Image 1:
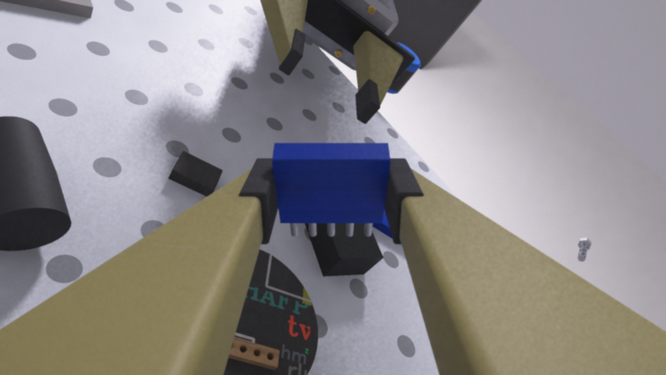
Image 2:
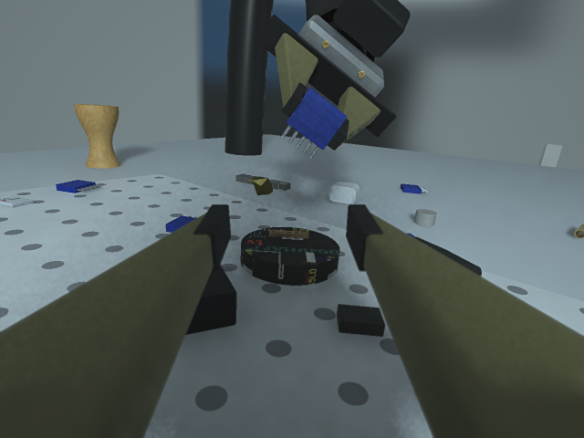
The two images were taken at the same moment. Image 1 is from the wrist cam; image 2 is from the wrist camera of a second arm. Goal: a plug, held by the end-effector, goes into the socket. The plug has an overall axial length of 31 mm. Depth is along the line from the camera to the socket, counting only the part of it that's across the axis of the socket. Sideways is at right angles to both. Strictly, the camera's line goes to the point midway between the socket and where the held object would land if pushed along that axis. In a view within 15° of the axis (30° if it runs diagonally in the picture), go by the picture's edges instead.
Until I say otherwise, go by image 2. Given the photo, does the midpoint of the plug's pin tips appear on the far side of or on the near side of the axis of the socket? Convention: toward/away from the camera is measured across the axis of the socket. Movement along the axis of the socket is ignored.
Near side

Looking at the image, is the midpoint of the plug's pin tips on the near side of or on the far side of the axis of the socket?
Near side

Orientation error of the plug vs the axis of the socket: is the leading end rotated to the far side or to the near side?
Near side

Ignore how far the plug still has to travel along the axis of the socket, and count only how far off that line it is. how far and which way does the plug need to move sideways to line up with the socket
0.7 mm left

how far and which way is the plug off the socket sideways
0.7 mm right
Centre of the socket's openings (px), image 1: x=243, y=348
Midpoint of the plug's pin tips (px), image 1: x=331, y=233
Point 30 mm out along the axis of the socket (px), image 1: x=284, y=309
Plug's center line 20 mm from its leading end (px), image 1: x=331, y=184
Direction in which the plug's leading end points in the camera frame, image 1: [0.00, 0.68, 0.73]
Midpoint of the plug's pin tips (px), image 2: x=296, y=148
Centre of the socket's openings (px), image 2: x=289, y=232
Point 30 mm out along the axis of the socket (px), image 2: x=292, y=188
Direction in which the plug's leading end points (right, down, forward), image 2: [-0.58, 0.79, 0.22]
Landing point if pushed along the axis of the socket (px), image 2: x=289, y=238
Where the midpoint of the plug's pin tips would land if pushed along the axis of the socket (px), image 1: x=247, y=320
